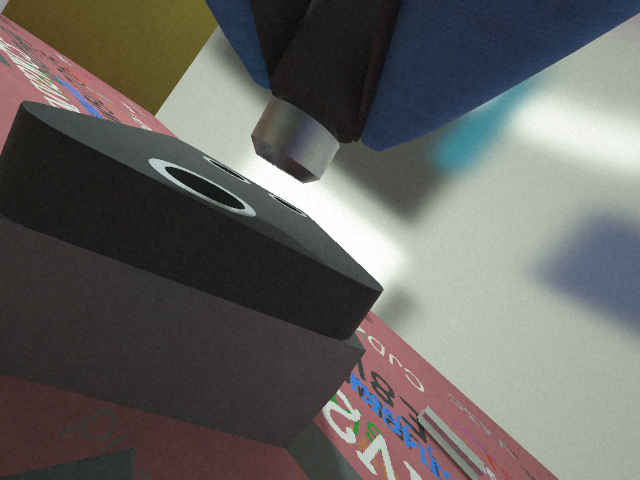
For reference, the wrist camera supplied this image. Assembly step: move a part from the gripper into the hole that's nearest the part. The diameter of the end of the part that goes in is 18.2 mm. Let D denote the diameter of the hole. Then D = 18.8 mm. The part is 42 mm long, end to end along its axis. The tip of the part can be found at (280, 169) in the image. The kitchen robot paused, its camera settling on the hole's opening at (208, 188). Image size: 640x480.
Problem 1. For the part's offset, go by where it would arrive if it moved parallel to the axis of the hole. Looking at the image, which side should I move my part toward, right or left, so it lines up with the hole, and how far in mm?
Left, 11.8 mm

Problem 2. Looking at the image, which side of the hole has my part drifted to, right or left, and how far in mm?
Right, 11.8 mm

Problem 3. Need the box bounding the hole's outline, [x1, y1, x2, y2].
[164, 166, 244, 209]

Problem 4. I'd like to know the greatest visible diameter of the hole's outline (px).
90 px

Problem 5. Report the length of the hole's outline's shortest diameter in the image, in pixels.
14 px

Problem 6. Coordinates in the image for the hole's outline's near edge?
(199, 193)

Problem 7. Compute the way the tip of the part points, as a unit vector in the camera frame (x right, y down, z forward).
[-0.52, 0.84, 0.14]

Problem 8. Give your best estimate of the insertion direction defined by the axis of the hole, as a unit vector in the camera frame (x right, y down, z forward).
[-0.52, 0.84, 0.14]

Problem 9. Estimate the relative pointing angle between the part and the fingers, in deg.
72°

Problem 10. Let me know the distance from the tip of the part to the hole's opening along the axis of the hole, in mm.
12.7 mm

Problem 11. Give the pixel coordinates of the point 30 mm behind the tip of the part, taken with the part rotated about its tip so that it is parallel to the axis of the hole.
(350, 47)

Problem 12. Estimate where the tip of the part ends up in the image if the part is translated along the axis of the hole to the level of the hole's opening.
(253, 215)

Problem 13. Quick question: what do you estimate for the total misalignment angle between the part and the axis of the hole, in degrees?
0°
